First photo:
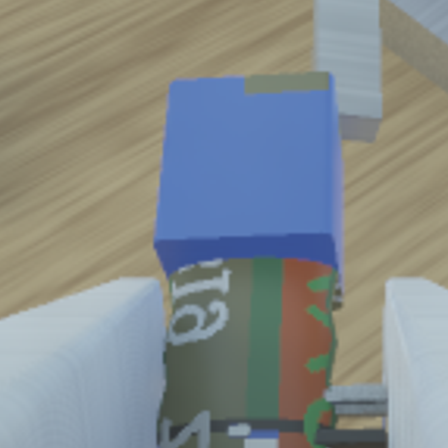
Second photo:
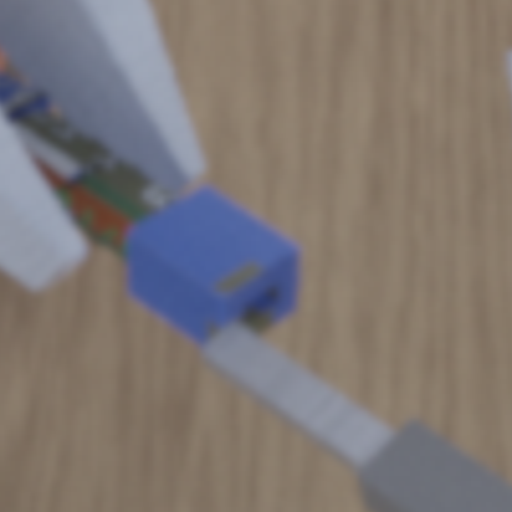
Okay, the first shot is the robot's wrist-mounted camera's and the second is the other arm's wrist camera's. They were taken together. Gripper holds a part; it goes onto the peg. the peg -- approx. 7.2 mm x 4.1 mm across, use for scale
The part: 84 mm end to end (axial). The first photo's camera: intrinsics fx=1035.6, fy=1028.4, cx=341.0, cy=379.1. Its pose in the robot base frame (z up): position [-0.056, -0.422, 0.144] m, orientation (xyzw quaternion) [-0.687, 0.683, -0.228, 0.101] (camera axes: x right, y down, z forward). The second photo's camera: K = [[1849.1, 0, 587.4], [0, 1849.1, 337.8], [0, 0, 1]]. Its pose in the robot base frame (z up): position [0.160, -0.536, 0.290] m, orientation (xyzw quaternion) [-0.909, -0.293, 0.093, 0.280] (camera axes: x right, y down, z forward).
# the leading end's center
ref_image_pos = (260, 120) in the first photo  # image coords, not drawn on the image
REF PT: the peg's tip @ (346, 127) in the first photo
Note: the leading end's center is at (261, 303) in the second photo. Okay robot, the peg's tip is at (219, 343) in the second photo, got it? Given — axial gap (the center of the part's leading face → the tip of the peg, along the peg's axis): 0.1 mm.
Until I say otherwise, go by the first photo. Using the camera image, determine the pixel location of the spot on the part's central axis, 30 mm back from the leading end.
(249, 362)
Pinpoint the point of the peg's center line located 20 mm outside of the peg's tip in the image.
(346, 280)
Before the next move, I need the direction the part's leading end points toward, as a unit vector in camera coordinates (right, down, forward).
[0.00, -0.89, 0.46]
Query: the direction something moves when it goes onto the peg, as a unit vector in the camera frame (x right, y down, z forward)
[0.00, -0.89, 0.46]
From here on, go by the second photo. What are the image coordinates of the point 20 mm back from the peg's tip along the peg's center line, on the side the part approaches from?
(127, 278)
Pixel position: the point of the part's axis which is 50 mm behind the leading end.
(40, 152)
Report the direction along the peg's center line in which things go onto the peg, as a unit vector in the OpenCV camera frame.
[0.79, 0.51, -0.35]
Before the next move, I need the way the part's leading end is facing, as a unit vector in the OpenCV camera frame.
[0.79, 0.51, -0.35]
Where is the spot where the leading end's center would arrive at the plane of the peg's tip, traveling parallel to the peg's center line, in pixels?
(262, 304)
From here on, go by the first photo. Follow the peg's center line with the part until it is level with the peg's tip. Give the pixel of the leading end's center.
(260, 118)
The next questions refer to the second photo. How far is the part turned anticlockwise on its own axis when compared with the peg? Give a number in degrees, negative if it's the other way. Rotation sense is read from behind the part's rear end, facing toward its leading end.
15
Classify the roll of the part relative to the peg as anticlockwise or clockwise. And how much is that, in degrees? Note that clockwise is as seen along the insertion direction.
anticlockwise, 15°
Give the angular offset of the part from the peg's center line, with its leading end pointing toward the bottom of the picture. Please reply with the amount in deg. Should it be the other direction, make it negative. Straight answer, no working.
0
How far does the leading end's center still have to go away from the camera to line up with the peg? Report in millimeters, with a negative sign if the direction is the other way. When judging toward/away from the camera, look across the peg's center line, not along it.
-3.8
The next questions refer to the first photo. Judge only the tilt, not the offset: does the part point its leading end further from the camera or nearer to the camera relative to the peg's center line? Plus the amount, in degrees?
0°
